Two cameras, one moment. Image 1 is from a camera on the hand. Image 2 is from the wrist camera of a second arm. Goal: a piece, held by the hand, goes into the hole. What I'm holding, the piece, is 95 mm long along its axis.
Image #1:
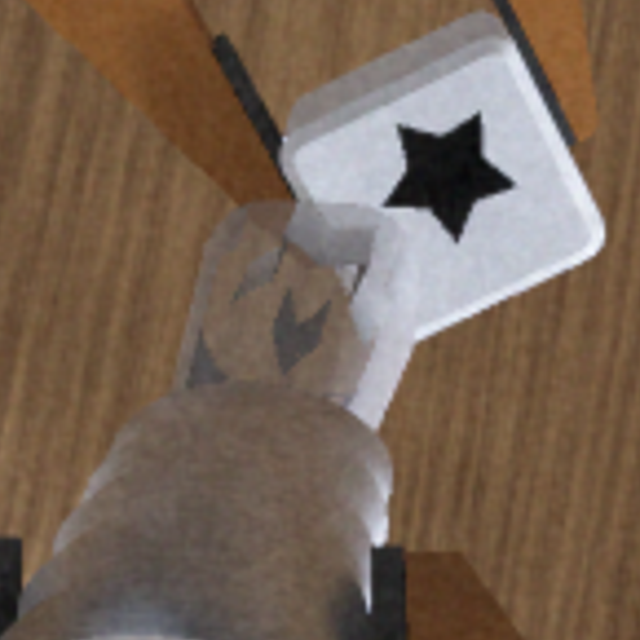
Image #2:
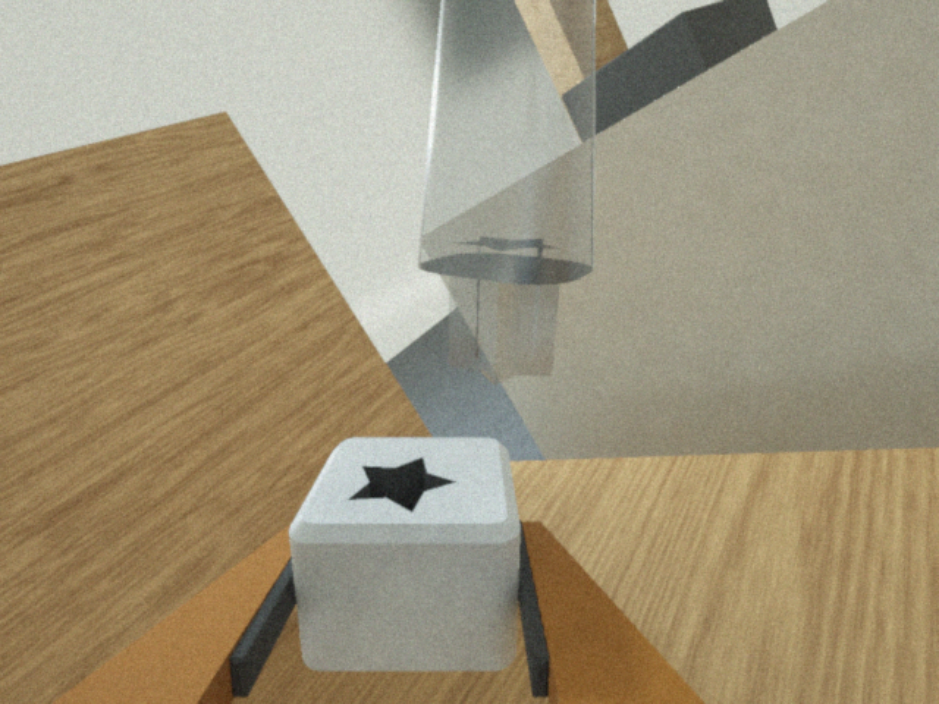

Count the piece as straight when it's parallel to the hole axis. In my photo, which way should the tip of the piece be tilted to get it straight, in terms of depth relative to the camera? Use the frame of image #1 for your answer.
Toward the camera
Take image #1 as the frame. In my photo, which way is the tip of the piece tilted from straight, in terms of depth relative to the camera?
Away from the camera
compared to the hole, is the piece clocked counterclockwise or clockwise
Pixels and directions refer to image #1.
clockwise
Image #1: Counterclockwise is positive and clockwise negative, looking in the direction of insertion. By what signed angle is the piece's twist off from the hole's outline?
-28°
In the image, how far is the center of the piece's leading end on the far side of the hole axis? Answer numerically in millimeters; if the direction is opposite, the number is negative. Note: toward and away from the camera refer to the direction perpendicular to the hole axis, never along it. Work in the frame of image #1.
4.3
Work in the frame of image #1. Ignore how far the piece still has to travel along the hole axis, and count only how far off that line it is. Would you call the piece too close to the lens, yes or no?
No
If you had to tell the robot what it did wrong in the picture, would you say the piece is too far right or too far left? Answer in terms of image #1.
I'd say it's too far left.
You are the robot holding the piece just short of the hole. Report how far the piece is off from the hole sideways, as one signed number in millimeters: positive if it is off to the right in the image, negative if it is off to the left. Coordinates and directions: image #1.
-14.9 mm
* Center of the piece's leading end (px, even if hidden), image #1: (321, 262)
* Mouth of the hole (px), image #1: (447, 174)
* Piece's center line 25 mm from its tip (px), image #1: (297, 329)
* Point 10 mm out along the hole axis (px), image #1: (451, 195)
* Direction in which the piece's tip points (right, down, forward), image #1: [0.05, -0.10, 0.99]
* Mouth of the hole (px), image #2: (400, 481)
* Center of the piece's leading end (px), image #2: (501, 365)
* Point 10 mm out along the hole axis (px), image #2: (398, 422)
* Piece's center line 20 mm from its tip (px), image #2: (508, 221)
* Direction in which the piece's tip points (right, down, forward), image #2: [-0.02, 0.94, 0.34]
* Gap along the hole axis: 19.8 mm
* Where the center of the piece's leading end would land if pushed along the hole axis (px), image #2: (499, 489)
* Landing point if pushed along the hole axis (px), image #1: (326, 213)
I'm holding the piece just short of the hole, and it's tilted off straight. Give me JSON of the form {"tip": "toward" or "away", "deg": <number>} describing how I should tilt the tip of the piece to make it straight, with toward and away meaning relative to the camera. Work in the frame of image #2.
{"tip": "toward", "deg": 4}
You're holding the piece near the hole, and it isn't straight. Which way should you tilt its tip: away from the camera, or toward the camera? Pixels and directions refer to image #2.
toward
